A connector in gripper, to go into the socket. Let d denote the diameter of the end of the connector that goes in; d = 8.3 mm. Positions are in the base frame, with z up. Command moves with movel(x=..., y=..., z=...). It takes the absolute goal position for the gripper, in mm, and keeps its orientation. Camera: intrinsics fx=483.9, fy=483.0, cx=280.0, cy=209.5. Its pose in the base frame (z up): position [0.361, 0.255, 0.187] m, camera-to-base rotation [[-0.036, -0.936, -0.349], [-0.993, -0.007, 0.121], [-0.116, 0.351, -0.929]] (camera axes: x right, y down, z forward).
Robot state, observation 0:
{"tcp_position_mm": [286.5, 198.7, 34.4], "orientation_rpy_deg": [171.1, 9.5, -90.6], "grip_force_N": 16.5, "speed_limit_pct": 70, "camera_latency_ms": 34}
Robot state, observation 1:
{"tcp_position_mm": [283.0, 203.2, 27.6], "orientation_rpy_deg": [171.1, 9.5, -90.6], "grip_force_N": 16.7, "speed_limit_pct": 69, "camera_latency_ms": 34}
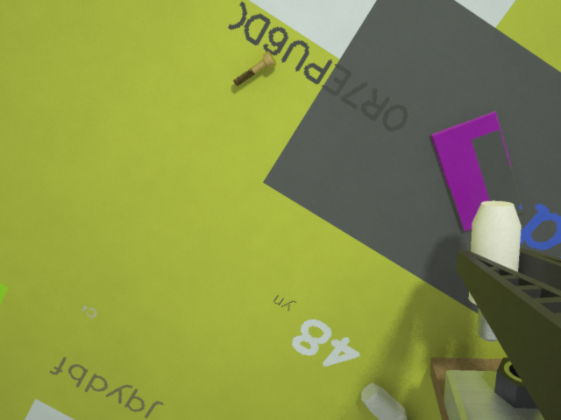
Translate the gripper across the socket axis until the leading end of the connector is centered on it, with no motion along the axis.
movel(x=283.3, y=192.5, z=32.2)
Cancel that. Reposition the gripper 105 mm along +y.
movel(x=283.0, y=308.2, z=27.6)
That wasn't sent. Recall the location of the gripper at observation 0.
[286.5, 198.7, 34.4]
